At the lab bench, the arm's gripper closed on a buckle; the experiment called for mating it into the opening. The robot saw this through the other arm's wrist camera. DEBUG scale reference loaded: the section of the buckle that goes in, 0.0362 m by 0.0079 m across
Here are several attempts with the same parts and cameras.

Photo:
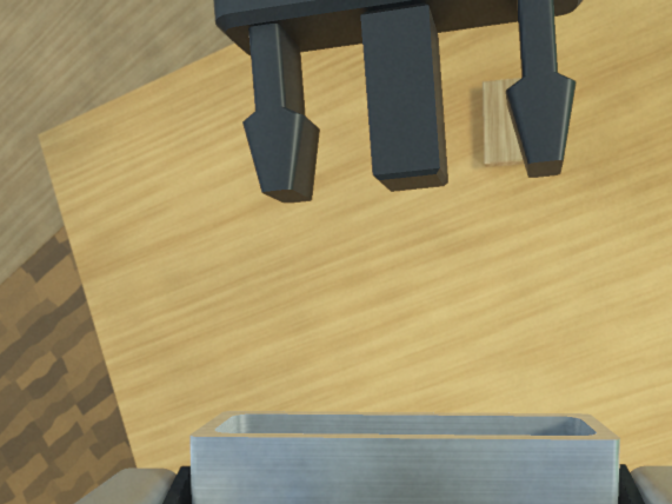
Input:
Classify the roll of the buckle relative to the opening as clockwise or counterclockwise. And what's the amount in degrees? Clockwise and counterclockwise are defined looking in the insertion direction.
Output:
9° clockwise

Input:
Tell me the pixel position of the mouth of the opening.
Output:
(406,424)

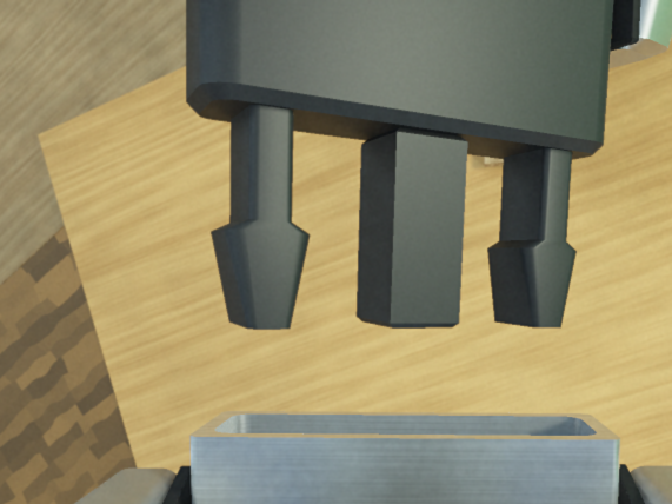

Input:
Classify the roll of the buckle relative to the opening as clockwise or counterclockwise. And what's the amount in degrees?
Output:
28° counterclockwise

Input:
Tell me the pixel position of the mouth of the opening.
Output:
(406,424)
